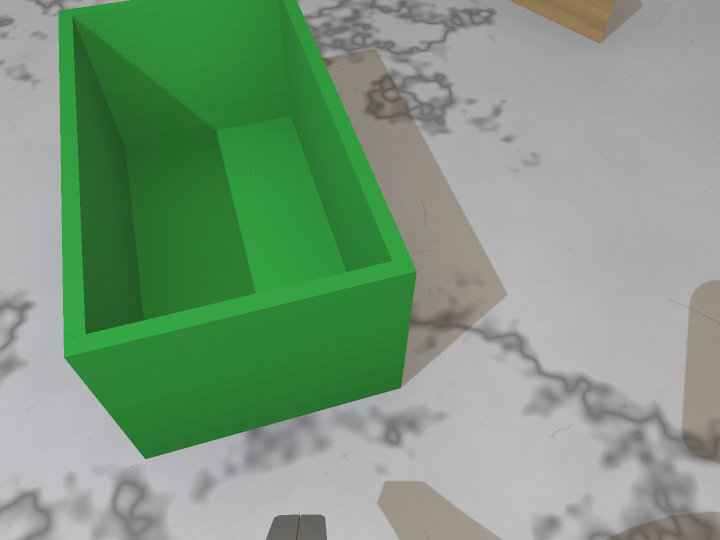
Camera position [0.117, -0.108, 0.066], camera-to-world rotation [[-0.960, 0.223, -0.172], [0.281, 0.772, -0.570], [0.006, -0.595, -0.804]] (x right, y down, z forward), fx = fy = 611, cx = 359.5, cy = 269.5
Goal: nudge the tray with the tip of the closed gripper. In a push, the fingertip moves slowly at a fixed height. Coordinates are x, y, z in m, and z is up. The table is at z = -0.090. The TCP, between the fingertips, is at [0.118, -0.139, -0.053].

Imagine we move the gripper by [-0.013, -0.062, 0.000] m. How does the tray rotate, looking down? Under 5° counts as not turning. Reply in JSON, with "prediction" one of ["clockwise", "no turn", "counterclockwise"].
{"prediction": "counterclockwise"}

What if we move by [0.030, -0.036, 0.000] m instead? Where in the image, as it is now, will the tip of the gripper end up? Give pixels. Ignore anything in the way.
[122, 392]

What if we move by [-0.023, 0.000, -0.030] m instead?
[406, 528]

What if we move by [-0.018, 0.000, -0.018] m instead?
[386, 522]

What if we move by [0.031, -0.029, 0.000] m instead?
[122, 425]

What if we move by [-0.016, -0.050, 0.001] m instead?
[317, 290]

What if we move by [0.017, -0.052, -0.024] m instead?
[198, 366]
